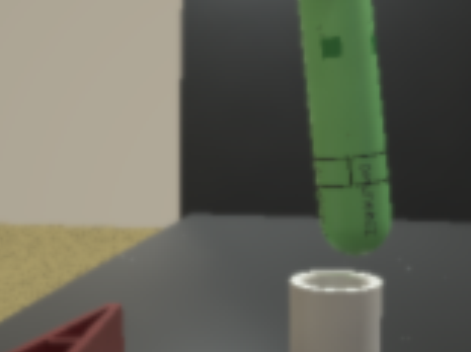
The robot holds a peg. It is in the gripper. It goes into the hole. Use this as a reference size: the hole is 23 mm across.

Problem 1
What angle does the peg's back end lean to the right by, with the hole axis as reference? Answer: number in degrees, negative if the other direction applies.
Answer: -7

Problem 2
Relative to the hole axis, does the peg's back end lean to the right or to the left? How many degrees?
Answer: 7° left

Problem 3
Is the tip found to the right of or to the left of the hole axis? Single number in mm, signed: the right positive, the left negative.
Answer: 7.2

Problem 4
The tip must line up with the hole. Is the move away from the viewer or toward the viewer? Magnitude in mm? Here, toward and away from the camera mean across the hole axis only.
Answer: Can't tell exactly from this view: probably between 4.0 mm away and 24.0 mm away. I'd look again from closer, or from another side.
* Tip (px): (359, 254)
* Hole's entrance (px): (336, 280)
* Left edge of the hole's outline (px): (302, 279)
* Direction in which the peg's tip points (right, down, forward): [0.10, 0.98, 0.19]
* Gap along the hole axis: 11.1 mm
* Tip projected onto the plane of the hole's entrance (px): (358, 287)
